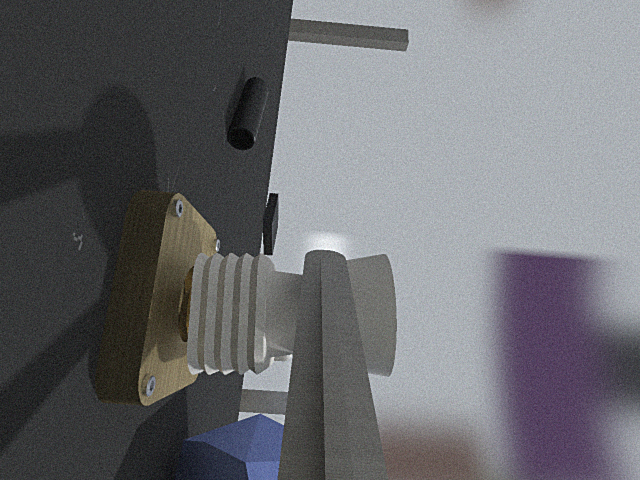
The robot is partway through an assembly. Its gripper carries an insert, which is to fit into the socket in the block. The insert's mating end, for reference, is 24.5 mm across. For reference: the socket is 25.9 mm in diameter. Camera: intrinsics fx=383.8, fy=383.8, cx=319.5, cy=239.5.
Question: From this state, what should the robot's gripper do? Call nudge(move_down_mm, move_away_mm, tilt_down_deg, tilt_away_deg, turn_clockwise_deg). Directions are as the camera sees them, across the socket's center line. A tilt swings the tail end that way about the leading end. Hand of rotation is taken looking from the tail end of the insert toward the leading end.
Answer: nudge(-3.2, 5.4, 4, 2, 0)
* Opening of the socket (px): (191, 303)
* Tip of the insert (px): (187, 312)
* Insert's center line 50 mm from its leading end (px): (340, 313)
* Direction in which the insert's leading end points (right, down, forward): [-1.00, -0.01, -0.01]
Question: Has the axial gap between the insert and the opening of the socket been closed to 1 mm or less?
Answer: Yes
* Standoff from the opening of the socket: 0.7 mm
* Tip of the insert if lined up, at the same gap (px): (193, 303)
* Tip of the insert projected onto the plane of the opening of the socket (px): (185, 312)
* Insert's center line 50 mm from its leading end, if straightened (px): (339, 323)
